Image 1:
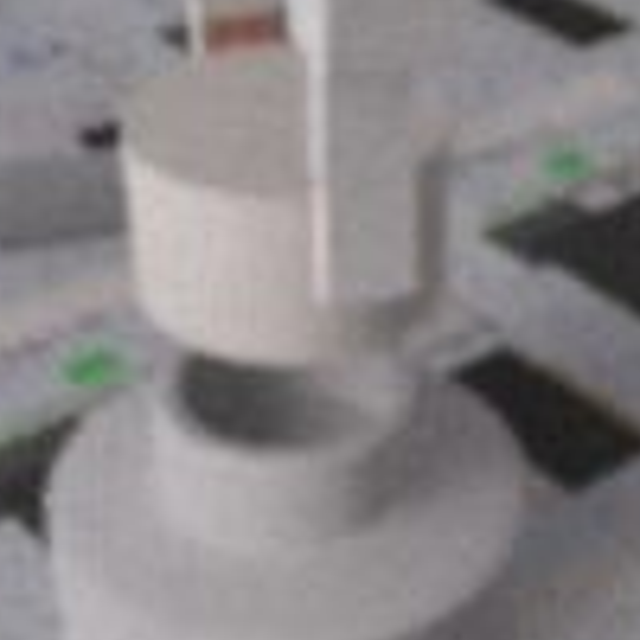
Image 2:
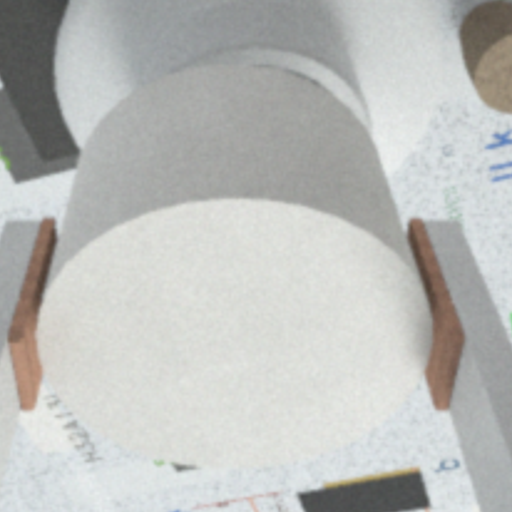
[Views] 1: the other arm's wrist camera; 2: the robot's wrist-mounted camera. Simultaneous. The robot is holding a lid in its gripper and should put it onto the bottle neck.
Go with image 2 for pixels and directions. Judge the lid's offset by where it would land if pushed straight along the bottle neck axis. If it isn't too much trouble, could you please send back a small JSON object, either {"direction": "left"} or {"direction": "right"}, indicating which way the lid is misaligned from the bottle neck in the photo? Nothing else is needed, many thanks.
{"direction": "left"}
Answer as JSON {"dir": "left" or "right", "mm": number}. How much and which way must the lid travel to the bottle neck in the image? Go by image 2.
{"dir": "right", "mm": 5.2}
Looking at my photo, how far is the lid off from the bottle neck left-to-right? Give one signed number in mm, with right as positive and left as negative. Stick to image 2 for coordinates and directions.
-5.2 mm
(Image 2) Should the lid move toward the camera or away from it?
away
